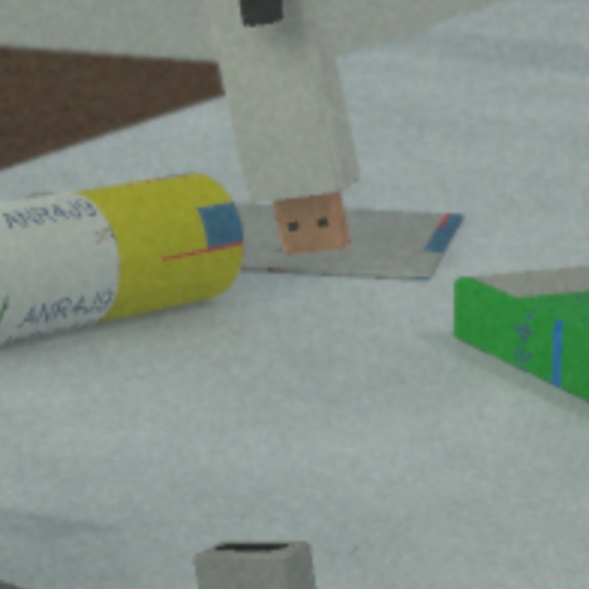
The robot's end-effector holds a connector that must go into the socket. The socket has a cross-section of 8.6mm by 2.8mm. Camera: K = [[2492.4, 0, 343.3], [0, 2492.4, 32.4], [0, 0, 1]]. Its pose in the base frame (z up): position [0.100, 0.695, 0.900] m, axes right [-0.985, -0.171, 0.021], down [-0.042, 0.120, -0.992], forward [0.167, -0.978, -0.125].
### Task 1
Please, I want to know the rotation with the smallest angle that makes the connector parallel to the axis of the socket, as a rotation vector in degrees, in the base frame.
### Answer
[7, -3, -1]

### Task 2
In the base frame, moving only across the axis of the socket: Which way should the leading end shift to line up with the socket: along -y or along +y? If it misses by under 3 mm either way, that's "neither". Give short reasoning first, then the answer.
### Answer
Move right ≈ -11.6 mm, along [-0.96, -0.23, 0.16]
Move farther from the camera ≈ -30.0 mm, along [0.21, -0.97, -0.10]
y: -11.6 × -0.23 + -30.0 × -0.97 = 31.8 mm
Answer: +y

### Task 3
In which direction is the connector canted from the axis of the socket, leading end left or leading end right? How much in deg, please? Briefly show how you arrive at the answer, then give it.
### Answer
Leading end at (317, 249)
20 mm back along its center line: (281, 80)
If it were straight, that would be at (293, 76)
The difference has a component of 12.4 px left
At about 8.81 px/mm, that's 12.4 / 8.81 = 1.4 mm
Its tail end leans asin(1.4 / 20) = 4° that way, so its leading end points right
Answer: right, 4°

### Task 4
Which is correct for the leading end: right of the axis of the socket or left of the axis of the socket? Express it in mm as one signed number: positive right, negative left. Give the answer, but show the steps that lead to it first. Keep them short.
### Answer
Leading end at (317, 249), socket at (251, 547)
Gap along the axis ≈ 25.8 mm
Pushed straight in, it lands at (349, 472)
Its miss has a component of 107.1 px right
Scale that way ≈ 9.24 px/mm
Offset = 107.1 / 9.24 = 11.6 mm
Answer: 11.6

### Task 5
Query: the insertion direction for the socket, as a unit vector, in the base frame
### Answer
[-0.17, 0.07, -0.98]

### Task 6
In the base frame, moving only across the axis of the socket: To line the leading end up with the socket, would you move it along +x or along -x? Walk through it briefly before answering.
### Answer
Move right ≈ -11.6 mm, along [-0.96, -0.23, 0.16]
Move farther from the camera ≈ -30.0 mm, along [0.21, -0.97, -0.10]
x: -11.6 × -0.96 + -30.0 × 0.21 = 4.8 mm
Answer: +x

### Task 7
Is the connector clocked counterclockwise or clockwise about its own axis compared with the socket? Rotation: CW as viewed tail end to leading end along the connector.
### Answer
counterclockwise

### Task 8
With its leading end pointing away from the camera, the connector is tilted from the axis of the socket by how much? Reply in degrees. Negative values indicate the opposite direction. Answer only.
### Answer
6

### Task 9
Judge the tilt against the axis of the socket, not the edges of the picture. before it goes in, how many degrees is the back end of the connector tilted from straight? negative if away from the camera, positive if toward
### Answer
+6°

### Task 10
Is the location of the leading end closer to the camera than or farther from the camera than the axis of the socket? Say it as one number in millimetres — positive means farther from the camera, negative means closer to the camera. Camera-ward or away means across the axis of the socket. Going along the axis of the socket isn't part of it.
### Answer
30.0
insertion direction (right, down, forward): [0.14, 0.99, 0.03]
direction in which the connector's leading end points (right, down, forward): [0.20, 0.97, 0.14]
